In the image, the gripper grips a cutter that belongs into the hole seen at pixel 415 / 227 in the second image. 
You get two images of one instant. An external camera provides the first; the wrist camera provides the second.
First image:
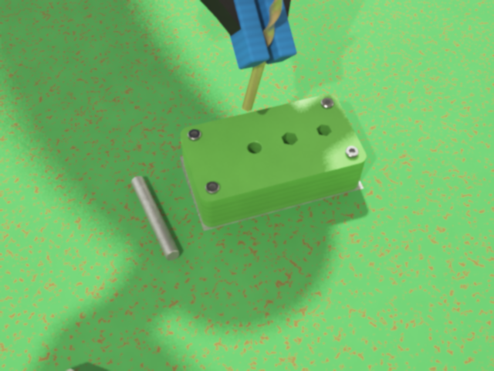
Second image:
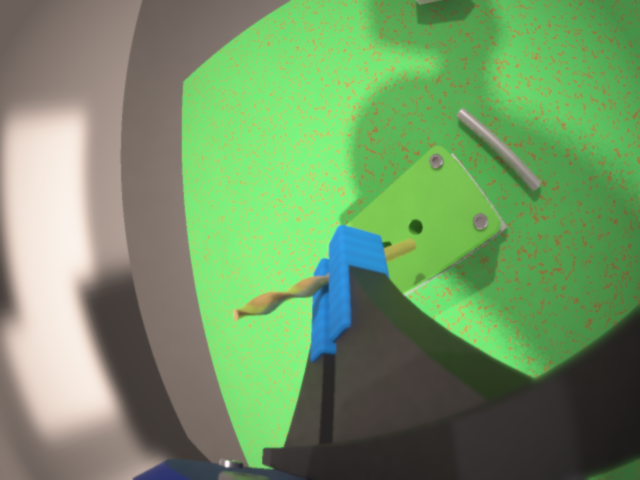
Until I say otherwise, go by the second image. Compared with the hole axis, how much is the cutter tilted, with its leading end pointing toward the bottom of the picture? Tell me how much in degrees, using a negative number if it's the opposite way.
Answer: -11.0

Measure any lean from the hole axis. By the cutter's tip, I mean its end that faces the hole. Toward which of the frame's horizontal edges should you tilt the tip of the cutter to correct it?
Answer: Toward the bottom edge

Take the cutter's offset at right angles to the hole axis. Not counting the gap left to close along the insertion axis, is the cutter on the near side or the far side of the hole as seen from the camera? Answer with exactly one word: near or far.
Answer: near

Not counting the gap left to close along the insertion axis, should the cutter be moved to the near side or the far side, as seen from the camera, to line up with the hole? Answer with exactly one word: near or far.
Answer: far

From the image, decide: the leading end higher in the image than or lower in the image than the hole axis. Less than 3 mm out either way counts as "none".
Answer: Lower

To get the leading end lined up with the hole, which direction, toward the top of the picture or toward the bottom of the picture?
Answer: Up

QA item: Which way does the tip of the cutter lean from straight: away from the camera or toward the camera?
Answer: The tip leans 9.2° toward the camera.

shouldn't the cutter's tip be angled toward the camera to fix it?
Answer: no
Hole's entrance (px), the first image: (254, 147)
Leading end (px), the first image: (246, 108)
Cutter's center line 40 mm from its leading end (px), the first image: (271, 23)
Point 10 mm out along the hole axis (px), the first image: (255, 131)
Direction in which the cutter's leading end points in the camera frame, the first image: [-0.22, 0.66, 0.72]
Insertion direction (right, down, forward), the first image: [-0.01, 0.56, 0.83]
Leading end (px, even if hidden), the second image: (411, 244)
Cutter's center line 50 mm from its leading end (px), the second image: (272, 301)
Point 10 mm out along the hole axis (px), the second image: (404, 226)
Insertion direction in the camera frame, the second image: [0.68, -0.02, 0.73]
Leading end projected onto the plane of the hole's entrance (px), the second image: (428, 243)
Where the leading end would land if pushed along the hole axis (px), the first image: (246, 133)

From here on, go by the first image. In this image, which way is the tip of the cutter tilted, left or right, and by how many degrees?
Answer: Left, 11.5 degrees

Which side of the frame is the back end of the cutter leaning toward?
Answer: Right
